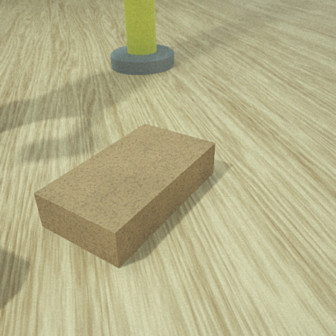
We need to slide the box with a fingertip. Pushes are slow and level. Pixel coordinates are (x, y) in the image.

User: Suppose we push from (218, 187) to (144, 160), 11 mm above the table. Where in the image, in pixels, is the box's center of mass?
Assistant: (134, 181)

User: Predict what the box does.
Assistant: It slides, and turns counterclockwise by about 35° (seen from above).
